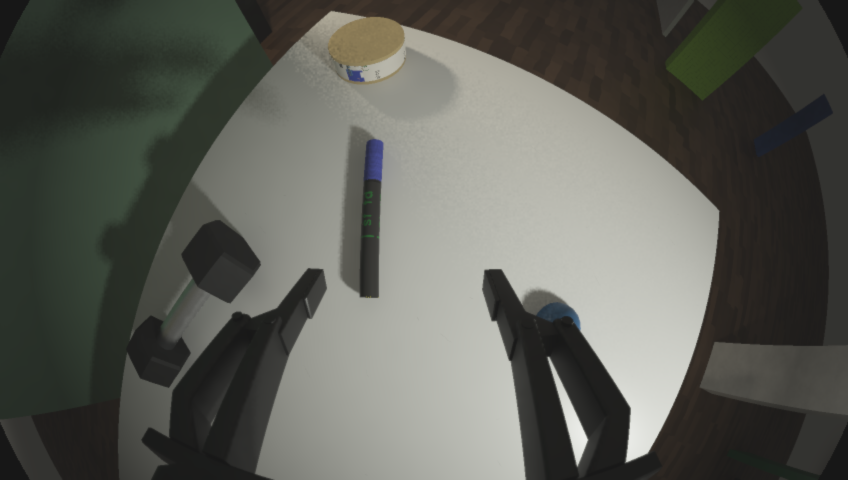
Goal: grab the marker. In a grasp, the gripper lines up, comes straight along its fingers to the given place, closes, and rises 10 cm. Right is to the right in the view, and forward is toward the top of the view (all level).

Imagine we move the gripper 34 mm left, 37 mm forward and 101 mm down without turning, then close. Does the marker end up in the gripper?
Yes.

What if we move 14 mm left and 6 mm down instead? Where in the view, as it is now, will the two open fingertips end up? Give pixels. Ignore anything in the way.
[303, 278] and [452, 280]

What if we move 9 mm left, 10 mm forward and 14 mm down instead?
[320, 261] and [460, 262]

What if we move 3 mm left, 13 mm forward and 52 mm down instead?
[347, 263] and [461, 264]

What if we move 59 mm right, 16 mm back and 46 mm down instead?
[444, 310] and [555, 305]
